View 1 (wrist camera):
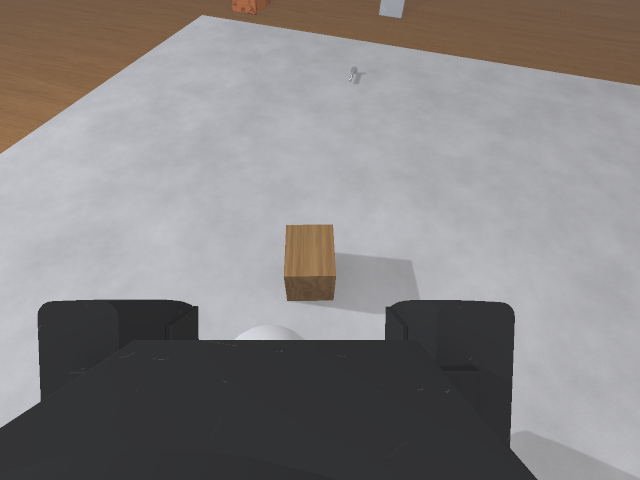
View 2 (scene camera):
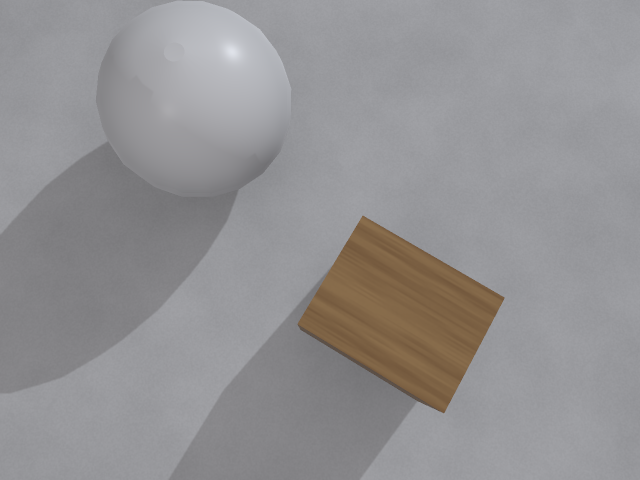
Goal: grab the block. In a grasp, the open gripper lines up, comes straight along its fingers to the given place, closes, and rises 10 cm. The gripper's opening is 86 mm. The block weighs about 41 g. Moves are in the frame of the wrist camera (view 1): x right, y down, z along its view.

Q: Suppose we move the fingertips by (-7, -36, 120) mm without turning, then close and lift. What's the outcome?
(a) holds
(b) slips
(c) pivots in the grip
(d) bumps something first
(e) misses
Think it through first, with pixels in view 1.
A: Open fingertips: (244, 243) and (348, 243)
Their height above the table: 22 mm
Way in: clear.
The fingers overlap it by 29 mm from their tips.
Width at the pads: 36 mm
Once gripped, the pads press on it head-on.
Weight: about 41 g
Center of mass: (310, 262)
The pads can hold that.
Answer: a
